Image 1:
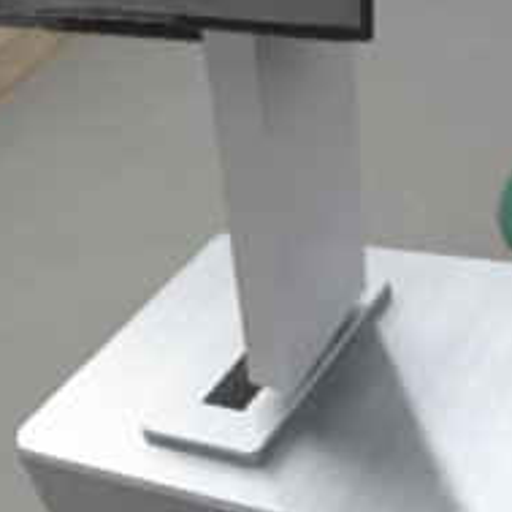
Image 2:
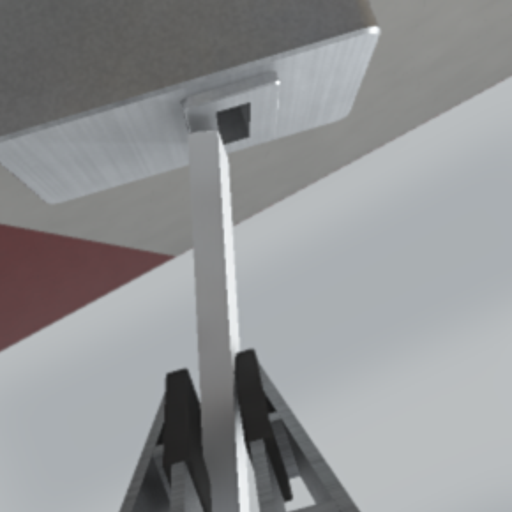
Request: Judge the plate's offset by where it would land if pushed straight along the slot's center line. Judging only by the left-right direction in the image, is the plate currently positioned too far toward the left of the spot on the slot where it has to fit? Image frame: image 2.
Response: Yes

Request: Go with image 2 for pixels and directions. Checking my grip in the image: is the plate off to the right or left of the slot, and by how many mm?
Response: Left, 6.8 mm

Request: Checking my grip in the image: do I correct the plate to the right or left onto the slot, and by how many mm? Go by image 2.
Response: Right, 6.8 mm

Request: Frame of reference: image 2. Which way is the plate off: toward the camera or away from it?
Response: Away from the camera, 1.5 mm.

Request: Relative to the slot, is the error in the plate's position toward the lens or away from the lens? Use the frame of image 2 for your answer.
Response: Away from the lens

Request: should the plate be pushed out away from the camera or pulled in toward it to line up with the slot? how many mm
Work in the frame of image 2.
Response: pulled in toward the camera, 1.5 mm

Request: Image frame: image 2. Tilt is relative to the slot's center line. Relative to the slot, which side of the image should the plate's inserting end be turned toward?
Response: Left

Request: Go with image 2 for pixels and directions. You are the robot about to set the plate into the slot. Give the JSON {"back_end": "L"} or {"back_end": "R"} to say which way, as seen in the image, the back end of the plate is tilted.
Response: {"back_end": "L"}

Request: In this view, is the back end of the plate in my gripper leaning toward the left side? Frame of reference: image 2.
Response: Yes
